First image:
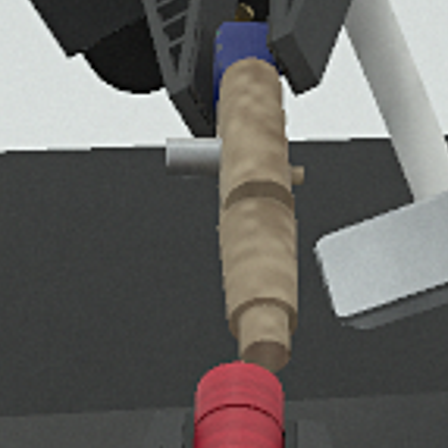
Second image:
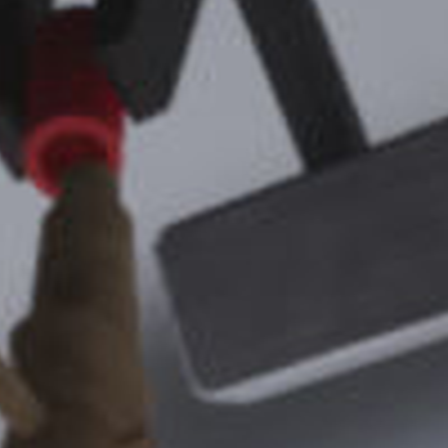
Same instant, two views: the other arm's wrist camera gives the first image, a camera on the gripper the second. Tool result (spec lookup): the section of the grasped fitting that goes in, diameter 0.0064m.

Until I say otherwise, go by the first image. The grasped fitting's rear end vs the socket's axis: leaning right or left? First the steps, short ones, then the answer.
Tip at (265, 356)
50 mm back along its center line: (250, 121)
If it were straight, that would be at (268, 150)
The difference has a component of 18.7 px left
At about 6.5 px/mm, that's 18.7 / 6.5 = 2.9 mm
Its rear end leans asin(2.9 / 50) = 3° that way, so its tip points right
Final answer: Left
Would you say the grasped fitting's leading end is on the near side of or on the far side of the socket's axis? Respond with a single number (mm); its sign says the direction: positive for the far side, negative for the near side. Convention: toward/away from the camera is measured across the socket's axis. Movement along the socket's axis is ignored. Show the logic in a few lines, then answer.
The first image: tip at (265, 356), socket at (239, 395)
The second image: tip at (89, 186), socket at (73, 160)
Let g be the gap along the axis, d the offset away from the first image's camera, and s the offset to the right in the first image
s ≈ 3.1 mm
In the first image it looks 5.0 mm out along the axis: 0.66 g - 0.75 d + 0.01 s = 5.0
In the second image it looks 1.6 mm across the axis (right is positive): -0.47 d + 0.88 s = 1.6
Solving: g = 10.3 mm, d = 2.4 mm
Final answer: 2.4
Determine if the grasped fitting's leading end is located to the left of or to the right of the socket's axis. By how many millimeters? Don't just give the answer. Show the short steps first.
Tip at (265, 356), socket at (239, 395)
Gap along the axis ≈ 10.1 mm
Pushed straight in, it lands at (264, 410)
Its miss has a component of 25.7 px right
Scale that way ≈ 8.31 px/mm
Offset = 25.7 / 8.31 = 3.1 mm
Final answer: 3.1 mm right
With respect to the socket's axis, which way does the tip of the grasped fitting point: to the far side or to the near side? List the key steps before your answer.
Tip at (265, 356)
50 mm back along its center line: (250, 121)
If it were straight, that would be at (268, 150)
The difference has a component of 30.3 px to the near side
At about 5.79 px/mm, that's 30.3 / 5.79 = 5.2 mm
Its rear end leans asin(5.2 / 50) = 6° that way, so its tip points to the far side
Final answer: Far side
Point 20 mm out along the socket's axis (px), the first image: (243, 294)
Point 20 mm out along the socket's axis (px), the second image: (68, 274)
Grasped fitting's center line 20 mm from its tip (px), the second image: (83, 329)
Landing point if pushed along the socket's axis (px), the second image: (91, 131)
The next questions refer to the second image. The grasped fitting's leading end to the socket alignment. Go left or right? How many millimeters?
1.7 mm left
